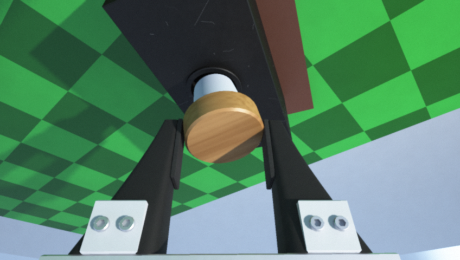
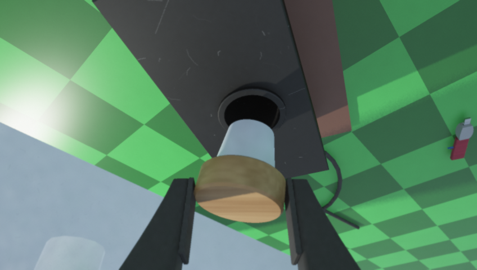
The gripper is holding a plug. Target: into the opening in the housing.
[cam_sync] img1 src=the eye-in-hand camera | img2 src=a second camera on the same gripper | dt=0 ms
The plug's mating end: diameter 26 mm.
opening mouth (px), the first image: [213, 90]
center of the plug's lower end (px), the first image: [214, 90]
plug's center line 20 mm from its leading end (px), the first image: [220, 115]
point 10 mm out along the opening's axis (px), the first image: [213, 102]
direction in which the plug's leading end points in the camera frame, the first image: [-0.18, -0.71, 0.68]
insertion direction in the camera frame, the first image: [-0.01, -0.79, 0.61]
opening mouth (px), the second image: [252, 116]
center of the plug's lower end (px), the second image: [250, 134]
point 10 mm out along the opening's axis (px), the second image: [252, 132]
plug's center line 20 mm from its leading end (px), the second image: [243, 171]
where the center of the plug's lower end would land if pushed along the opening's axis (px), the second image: [250, 124]
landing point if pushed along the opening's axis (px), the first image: [214, 82]
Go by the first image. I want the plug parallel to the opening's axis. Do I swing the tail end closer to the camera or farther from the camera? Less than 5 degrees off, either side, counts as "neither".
farther
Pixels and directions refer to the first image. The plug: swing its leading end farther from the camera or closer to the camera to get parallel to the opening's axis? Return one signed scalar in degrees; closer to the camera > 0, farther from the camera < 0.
7
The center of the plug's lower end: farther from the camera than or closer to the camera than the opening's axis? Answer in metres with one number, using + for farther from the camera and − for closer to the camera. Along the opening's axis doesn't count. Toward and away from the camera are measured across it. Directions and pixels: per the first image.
-0.006
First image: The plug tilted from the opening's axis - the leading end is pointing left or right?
left
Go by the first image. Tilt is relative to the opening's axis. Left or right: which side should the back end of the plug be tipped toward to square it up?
Left
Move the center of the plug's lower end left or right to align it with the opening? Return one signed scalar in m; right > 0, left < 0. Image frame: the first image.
0.000
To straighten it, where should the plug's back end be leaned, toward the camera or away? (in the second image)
It should be leaned toward the camera.
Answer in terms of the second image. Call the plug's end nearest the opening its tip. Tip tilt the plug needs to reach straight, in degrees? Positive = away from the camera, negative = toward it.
+6°
